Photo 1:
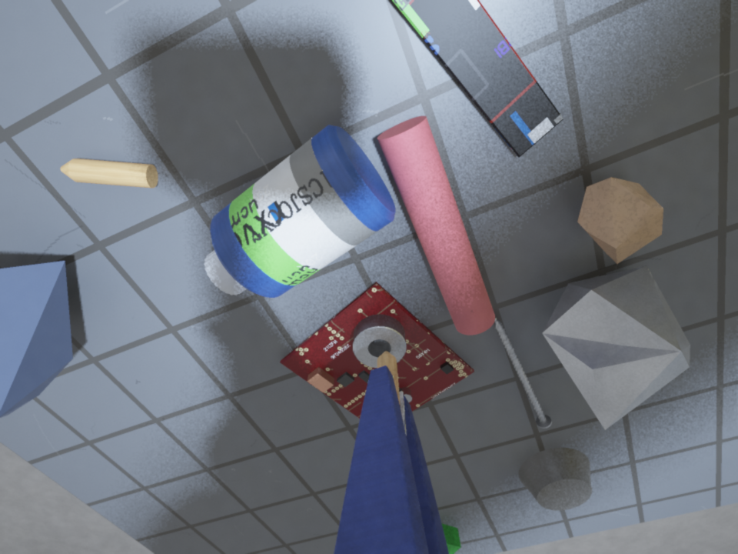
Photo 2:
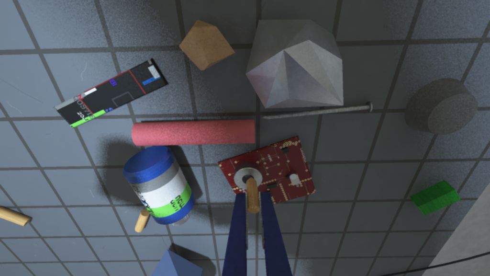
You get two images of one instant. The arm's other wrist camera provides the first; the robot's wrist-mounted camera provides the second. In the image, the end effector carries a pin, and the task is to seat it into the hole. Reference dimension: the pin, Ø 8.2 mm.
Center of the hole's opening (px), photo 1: [379, 348]
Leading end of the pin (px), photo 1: [386, 353]
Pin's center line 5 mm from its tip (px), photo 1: [386, 361]
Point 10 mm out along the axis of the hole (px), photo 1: [379, 364]
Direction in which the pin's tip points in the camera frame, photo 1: [-0.02, -0.54, 0.84]
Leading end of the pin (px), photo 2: [251, 178]
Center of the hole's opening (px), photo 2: [248, 179]
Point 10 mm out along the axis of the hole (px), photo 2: [248, 188]
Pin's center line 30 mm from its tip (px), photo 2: [253, 207]
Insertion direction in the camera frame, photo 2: [0.00, -0.51, 0.86]
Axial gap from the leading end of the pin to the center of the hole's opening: 1.5 mm
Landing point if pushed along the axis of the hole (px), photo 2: [250, 177]
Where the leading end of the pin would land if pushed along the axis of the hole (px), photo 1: [386, 350]
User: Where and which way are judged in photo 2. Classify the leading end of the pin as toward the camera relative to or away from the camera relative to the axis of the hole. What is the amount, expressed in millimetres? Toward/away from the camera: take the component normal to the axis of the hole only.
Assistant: Toward, 2.1 mm
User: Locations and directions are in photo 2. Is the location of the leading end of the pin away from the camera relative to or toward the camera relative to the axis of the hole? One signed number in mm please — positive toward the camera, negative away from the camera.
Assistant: +2.1
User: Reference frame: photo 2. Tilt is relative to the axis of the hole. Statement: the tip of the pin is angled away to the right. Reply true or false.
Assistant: false
